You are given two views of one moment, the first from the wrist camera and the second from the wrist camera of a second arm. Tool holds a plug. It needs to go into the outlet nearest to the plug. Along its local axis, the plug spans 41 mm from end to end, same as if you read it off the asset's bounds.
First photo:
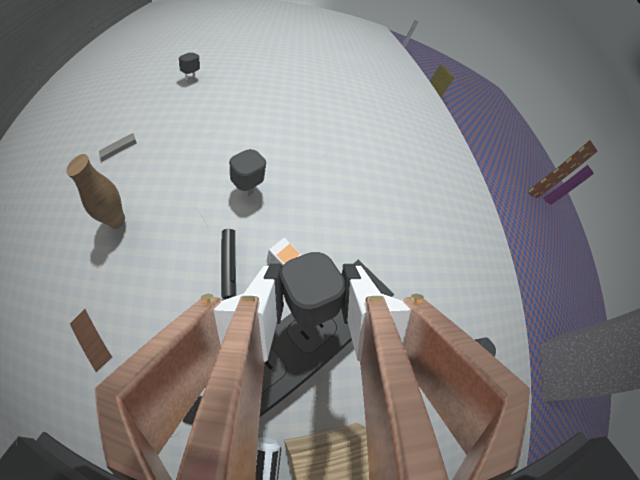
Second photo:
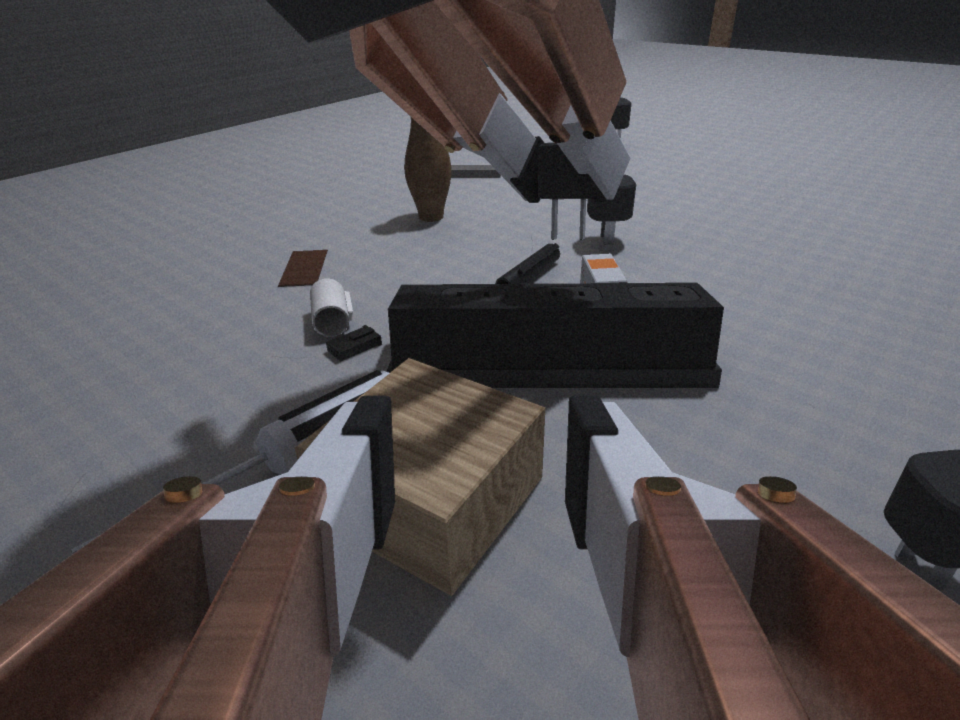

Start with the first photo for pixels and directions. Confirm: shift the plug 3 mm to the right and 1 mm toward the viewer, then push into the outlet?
Not yet. Tilt the plug's rear end 7.6° to the right and 4.7° toward the viewer, pivoting on its tip. Turn it 16.2° anticlockwise, as seen from its rear end. Then make that move, and slide it straight in.
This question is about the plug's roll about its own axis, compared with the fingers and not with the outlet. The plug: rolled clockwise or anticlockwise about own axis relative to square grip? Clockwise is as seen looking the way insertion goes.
anticlockwise
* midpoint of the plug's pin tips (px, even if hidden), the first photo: [312, 315]
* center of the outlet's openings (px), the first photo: [312, 329]
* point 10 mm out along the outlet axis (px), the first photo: [313, 325]
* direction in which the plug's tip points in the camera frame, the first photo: [0.00, 0.64, 0.77]
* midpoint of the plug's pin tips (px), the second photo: [568, 239]
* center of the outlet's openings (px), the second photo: [567, 293]
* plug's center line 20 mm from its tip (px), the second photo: [569, 193]
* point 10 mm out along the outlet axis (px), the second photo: [568, 272]
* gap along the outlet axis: 24 mm
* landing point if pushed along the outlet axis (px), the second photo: [566, 291]
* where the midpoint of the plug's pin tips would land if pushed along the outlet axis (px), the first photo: [308, 326]
